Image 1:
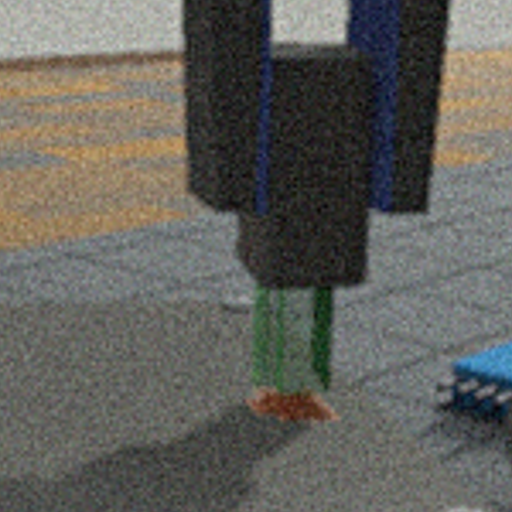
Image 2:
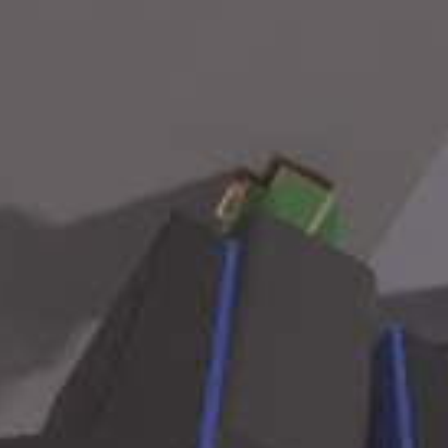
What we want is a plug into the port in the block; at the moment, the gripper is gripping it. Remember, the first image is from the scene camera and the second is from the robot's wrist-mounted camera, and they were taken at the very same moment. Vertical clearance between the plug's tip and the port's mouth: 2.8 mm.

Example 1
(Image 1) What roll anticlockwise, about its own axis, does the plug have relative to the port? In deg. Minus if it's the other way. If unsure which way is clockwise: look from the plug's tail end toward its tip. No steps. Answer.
-4.5

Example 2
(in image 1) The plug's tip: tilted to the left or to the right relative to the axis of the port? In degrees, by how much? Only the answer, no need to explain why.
right, 1.4°

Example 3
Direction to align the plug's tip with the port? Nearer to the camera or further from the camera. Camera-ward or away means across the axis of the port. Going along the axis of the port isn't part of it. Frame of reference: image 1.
nearer

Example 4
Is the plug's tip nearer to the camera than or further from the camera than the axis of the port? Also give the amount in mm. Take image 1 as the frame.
further, 0.9 mm

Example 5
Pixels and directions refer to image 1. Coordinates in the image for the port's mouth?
[296, 405]

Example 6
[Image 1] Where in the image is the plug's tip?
[295, 382]

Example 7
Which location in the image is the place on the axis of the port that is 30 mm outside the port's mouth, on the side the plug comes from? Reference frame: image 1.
[311, 183]

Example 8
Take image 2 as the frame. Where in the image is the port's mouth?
[281, 214]

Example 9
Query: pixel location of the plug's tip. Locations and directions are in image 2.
[283, 221]

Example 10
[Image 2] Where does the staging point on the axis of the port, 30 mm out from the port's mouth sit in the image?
[259, 397]

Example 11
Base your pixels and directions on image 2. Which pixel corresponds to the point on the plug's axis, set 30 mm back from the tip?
[252, 407]

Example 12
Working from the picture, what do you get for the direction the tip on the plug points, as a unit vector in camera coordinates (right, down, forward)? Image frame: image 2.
[0.05, -0.45, 0.89]

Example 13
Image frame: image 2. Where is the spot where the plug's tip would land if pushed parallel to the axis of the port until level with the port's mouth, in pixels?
[284, 207]

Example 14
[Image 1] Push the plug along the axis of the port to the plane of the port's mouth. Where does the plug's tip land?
[294, 403]
